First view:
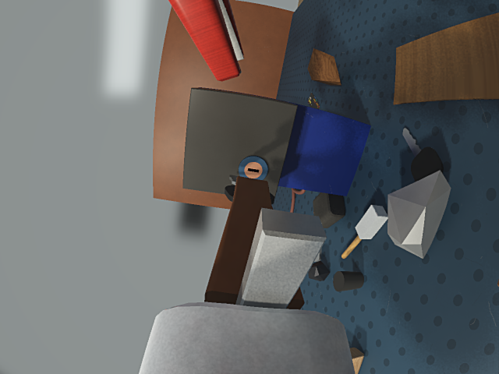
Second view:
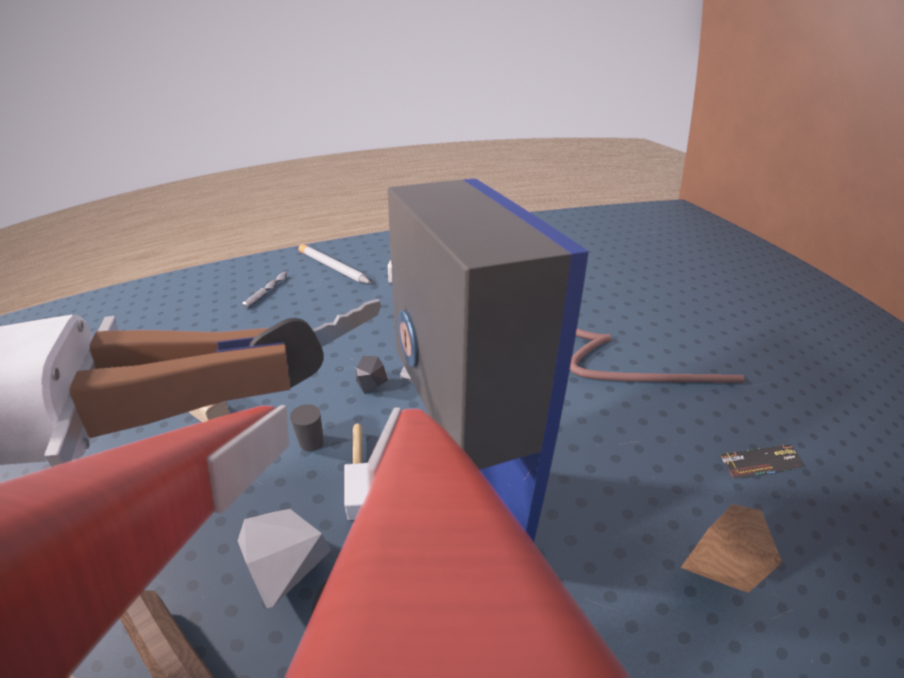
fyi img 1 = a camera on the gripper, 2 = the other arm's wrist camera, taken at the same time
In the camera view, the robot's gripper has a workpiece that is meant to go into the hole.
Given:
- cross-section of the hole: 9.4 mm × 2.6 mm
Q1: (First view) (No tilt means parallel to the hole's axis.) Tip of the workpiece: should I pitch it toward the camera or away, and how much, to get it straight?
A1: Toward, 8.1°
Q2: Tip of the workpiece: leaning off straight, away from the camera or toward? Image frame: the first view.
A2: Away
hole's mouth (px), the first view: (253, 170)
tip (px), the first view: (231, 176)
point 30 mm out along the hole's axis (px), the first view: (255, 186)
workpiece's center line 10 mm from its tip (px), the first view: (234, 179)
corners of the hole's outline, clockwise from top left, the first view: (248, 168), (259, 169), (258, 172), (247, 170)
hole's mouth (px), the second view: (405, 339)
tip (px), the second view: (379, 302)
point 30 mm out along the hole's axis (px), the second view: (336, 352)
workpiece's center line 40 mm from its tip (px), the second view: (294, 351)
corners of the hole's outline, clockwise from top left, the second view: (404, 328), (406, 331), (407, 349), (405, 346)
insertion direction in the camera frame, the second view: [0.93, -0.19, 0.31]
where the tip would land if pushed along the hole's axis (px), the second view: (401, 298)
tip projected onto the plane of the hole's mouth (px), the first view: (231, 171)
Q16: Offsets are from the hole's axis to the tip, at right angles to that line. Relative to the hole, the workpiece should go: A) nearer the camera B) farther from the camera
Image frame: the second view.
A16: B
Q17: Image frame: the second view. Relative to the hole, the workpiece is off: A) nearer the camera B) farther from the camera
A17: A
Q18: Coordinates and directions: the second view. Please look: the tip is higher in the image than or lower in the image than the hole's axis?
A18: higher
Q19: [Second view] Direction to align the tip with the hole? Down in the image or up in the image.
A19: down
